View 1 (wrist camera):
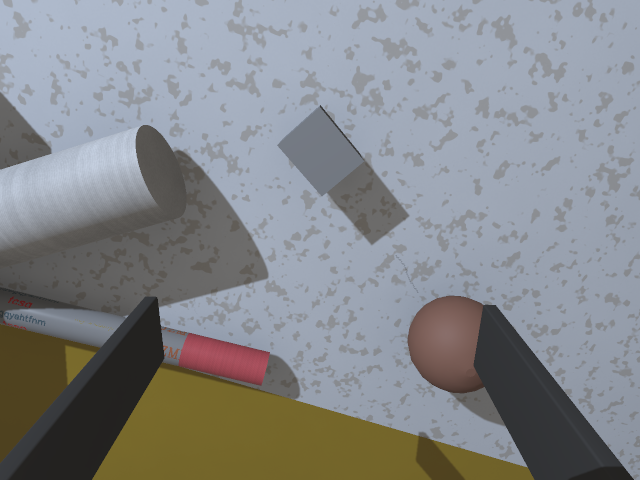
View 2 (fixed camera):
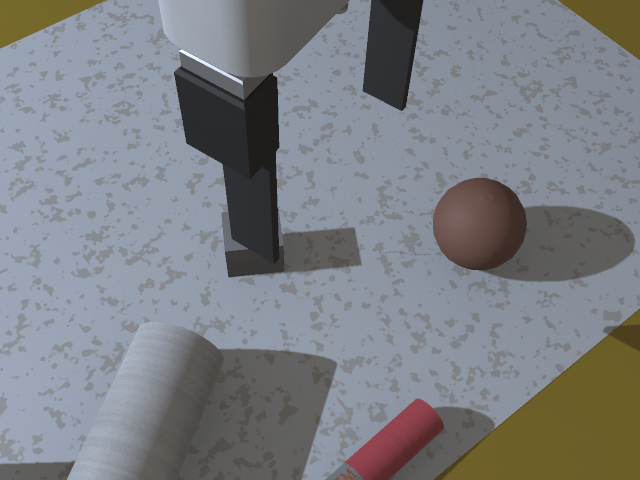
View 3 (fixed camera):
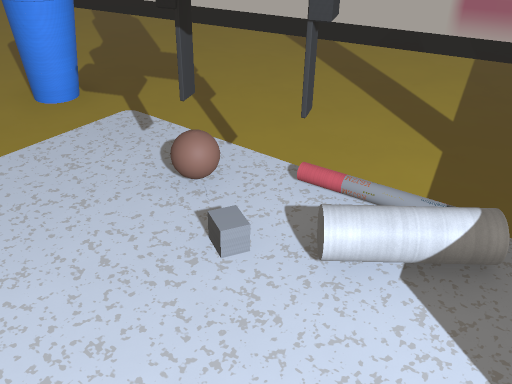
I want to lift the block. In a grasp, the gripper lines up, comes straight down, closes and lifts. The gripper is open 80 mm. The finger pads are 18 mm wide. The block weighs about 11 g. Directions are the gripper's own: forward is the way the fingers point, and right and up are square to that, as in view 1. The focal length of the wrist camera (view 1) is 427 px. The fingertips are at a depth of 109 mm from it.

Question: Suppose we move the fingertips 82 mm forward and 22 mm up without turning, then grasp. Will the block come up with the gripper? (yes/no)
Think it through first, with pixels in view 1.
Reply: Open fingertips: (228, 177) and (419, 182)
Their height above the table: 7 mm
Way in: clear.
The fingers overlap it by 15 mm from their tips.
They meet a corner or a slope.
That's too steep for friction to hold.
Answer: no
